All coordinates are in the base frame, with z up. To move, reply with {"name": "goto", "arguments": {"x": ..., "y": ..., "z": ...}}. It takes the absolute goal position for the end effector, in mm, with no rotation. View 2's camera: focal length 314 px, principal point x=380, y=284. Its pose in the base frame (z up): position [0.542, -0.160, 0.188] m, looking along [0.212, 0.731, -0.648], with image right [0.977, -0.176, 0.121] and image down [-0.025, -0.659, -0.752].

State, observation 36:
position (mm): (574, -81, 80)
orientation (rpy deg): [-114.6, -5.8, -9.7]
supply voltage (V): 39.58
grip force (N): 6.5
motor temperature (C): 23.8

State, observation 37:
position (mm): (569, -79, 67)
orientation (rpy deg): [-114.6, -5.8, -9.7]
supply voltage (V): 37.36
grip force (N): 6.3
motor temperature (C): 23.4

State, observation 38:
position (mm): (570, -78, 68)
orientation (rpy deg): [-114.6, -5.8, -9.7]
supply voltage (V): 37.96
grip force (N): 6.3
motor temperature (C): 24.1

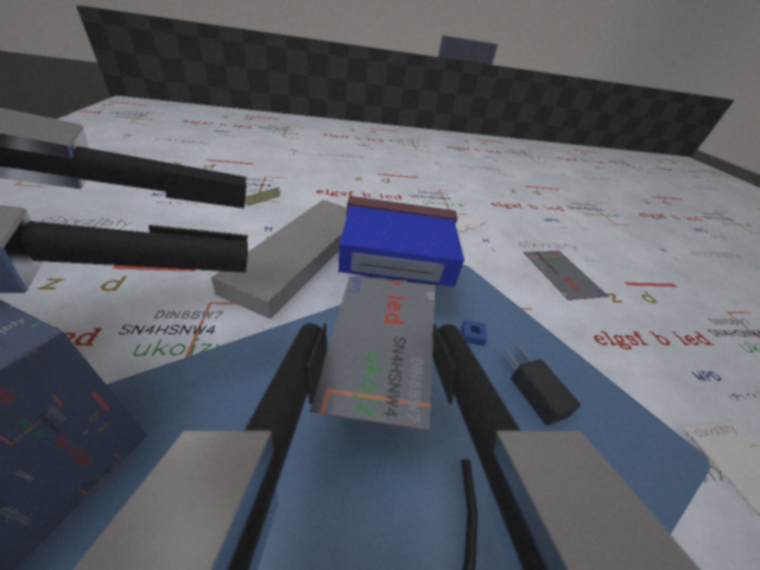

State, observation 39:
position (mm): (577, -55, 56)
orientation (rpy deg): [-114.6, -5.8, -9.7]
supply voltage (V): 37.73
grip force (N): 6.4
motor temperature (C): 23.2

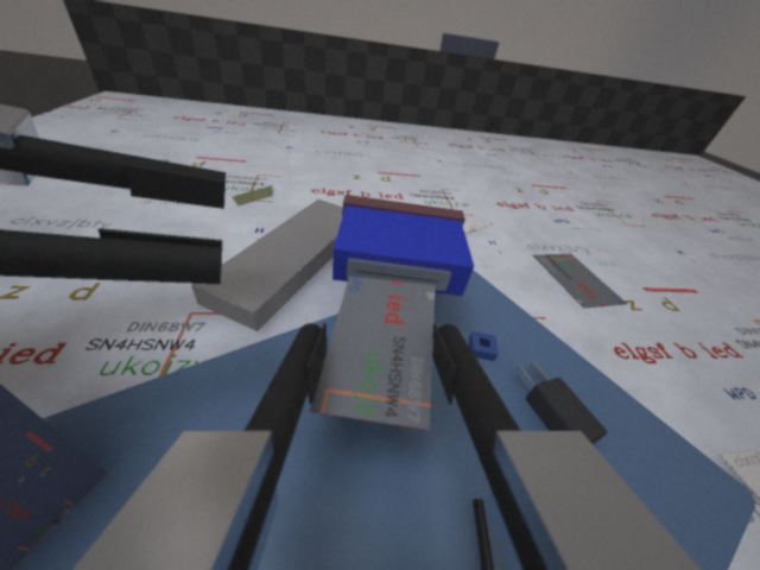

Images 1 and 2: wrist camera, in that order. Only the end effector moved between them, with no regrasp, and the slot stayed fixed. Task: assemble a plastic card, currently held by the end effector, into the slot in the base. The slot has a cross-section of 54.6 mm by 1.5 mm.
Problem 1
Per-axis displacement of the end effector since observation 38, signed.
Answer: (7, 23, -12)

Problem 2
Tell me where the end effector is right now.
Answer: (577, -55, 56)

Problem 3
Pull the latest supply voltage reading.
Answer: 37.73 V

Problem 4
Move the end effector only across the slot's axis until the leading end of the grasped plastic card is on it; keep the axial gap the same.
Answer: {"name": "goto", "arguments": {"x": 581, "y": -56, "z": 52}}
